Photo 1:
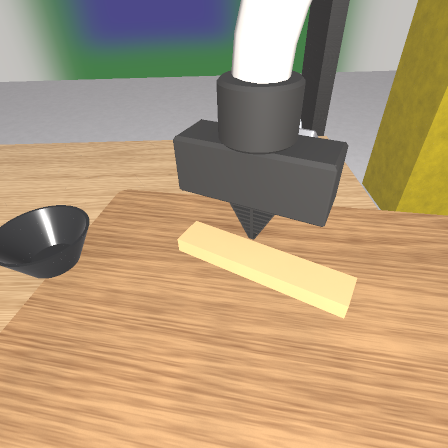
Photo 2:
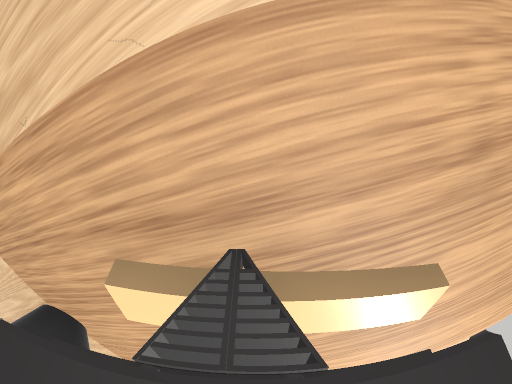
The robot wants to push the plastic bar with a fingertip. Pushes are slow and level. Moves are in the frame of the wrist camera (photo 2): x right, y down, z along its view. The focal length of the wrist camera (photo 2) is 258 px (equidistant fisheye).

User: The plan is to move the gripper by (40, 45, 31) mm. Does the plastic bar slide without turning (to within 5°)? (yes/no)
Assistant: yes
